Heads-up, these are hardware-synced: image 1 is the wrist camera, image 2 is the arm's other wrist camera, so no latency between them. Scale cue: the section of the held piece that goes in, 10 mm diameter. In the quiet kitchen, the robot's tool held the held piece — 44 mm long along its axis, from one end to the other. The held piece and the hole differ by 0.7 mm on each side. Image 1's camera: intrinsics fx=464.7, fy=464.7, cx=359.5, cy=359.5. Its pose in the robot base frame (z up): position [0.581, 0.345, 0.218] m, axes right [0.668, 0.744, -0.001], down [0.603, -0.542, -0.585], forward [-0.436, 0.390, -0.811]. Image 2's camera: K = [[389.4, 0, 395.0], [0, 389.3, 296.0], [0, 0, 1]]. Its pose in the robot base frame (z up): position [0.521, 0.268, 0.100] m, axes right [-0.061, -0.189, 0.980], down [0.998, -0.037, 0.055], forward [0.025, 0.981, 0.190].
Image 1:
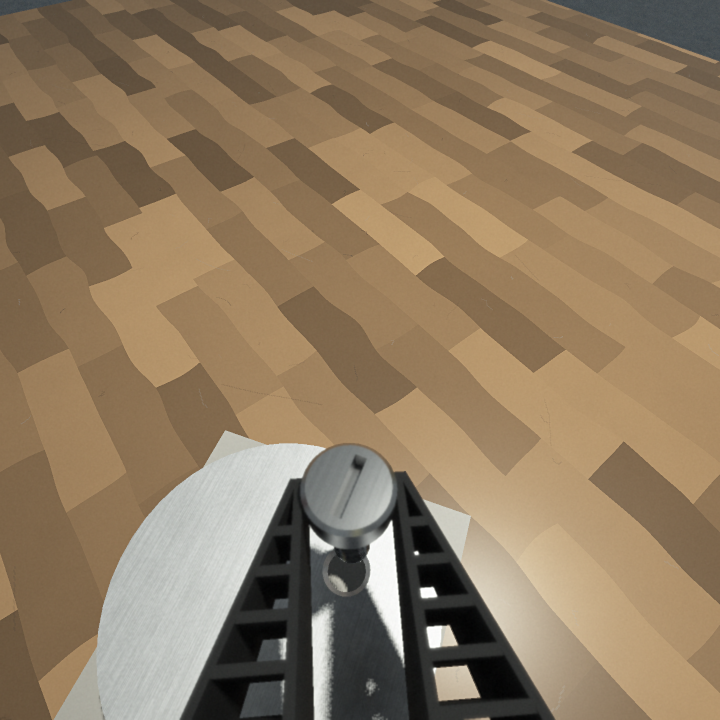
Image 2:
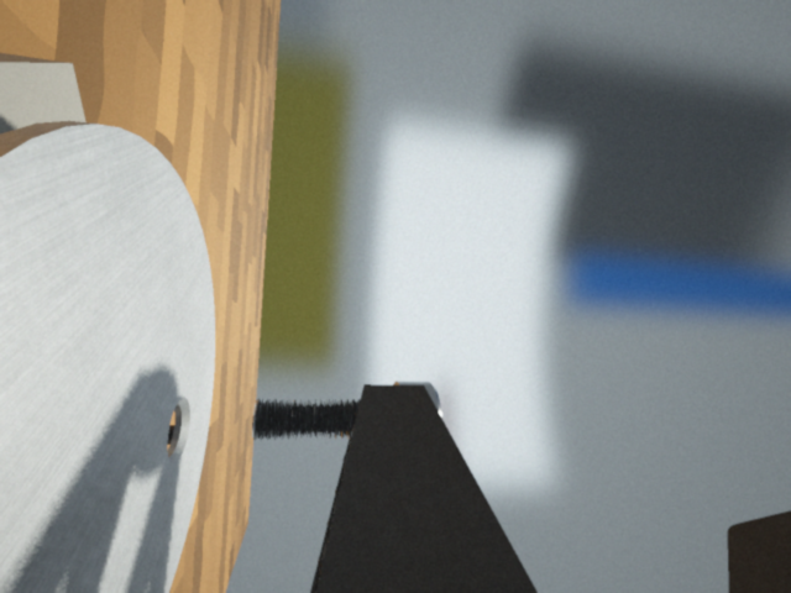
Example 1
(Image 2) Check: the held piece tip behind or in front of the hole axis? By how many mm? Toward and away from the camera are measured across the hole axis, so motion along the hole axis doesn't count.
Behind, 3 mm
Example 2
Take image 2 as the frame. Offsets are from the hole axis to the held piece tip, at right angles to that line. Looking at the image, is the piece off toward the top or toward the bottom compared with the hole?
It's off toward the top of the image.
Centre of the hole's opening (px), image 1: [346, 569]
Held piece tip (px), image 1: [352, 544]
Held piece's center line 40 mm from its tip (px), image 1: [349, 492]
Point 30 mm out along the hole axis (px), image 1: [343, 542]
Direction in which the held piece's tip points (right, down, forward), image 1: [0.00, 0.58, 0.81]
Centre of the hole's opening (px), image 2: [179, 429]
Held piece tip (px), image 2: [255, 419]
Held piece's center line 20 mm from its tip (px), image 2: [339, 418]
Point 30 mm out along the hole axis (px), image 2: [315, 428]
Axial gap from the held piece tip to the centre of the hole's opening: 16 mm
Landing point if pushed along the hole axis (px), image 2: [185, 419]
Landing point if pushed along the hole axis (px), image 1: [352, 558]
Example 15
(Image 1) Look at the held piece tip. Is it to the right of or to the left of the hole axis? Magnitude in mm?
Right, 2 mm
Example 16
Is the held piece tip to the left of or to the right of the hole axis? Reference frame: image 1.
Right
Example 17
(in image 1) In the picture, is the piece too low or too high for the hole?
It's too high in the picture.
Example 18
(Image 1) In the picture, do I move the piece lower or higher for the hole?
Move it lower in the picture.
